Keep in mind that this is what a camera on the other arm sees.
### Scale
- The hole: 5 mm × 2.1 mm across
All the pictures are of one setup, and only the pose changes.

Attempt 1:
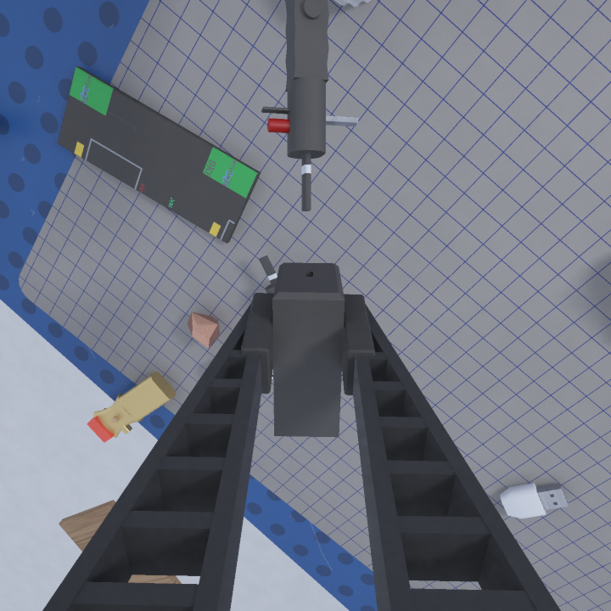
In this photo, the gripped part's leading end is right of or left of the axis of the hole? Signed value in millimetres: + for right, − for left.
-1

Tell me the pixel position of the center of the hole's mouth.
(309, 274)

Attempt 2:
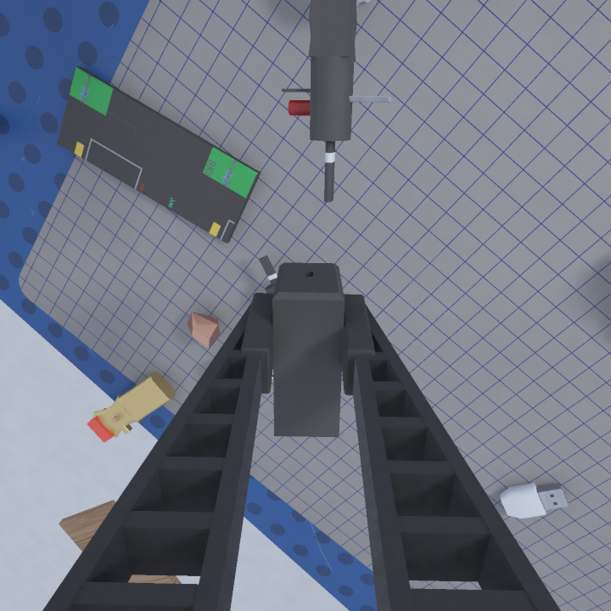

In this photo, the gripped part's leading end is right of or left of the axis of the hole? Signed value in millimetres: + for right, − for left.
5

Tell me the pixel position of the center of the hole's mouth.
(309, 274)

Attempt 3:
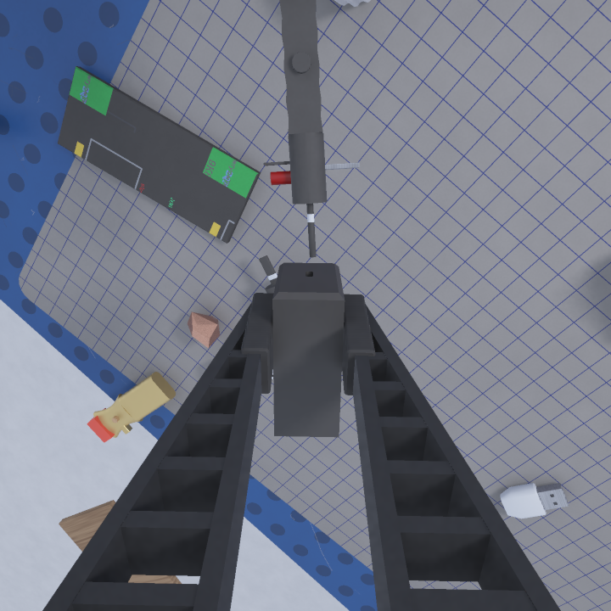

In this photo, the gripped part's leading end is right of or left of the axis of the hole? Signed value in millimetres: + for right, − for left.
1

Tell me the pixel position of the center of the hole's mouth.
(309, 274)

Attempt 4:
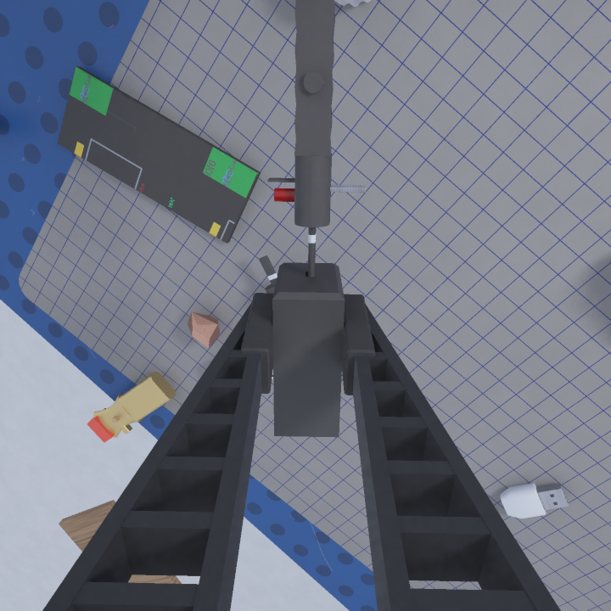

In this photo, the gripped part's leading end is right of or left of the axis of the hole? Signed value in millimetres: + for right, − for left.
1

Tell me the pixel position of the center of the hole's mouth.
(309, 274)

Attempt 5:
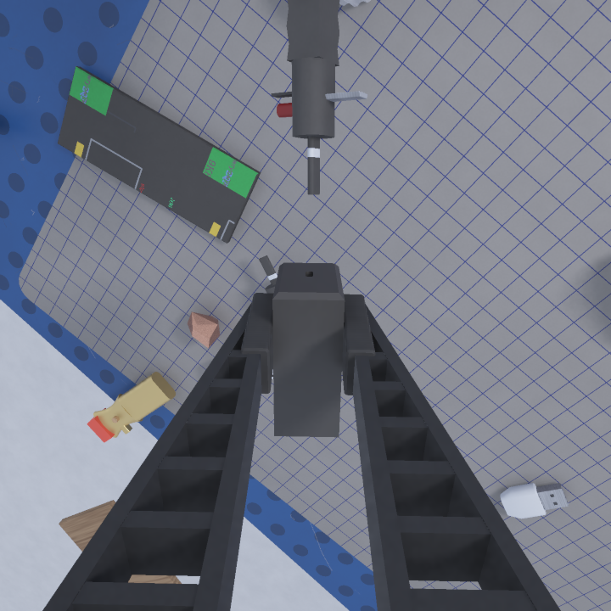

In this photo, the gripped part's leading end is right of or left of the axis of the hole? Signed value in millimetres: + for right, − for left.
1

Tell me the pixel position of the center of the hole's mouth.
(309, 274)

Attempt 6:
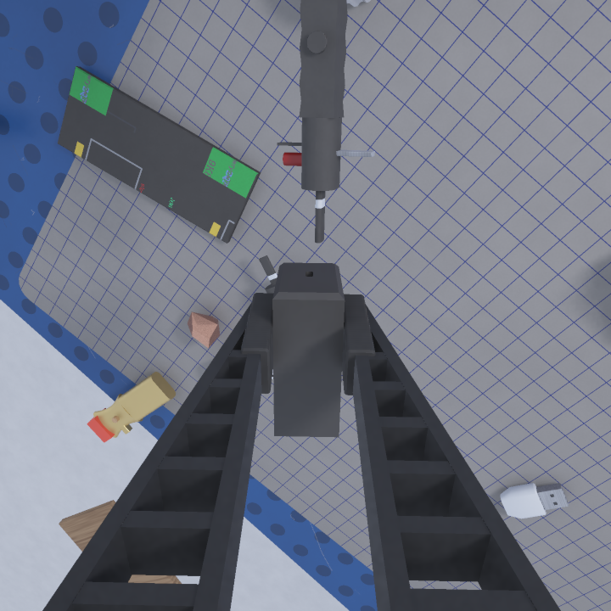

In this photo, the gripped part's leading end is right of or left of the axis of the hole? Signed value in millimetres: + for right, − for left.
3

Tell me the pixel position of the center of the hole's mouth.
(309, 274)

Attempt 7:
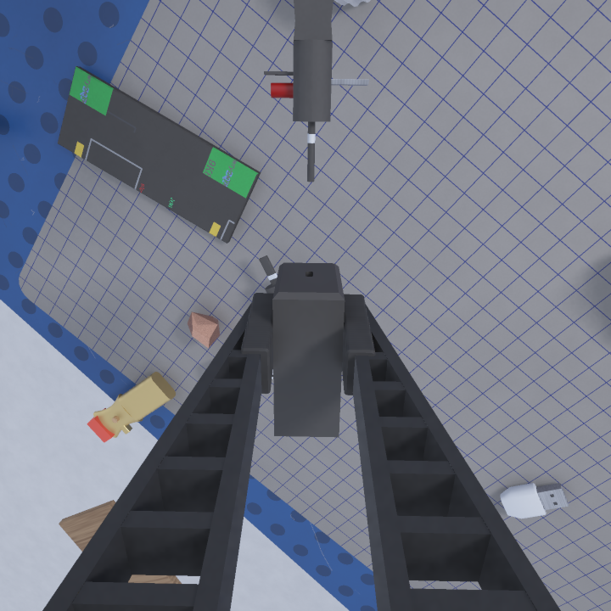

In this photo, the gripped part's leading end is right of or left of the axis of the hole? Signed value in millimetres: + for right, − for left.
0

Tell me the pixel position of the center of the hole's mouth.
(309, 274)

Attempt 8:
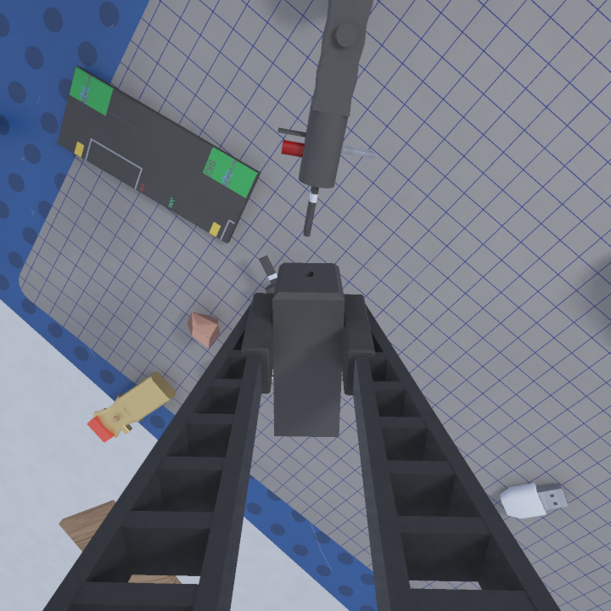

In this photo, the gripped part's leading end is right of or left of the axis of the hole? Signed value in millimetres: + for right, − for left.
-1

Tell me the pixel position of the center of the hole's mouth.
(309, 274)
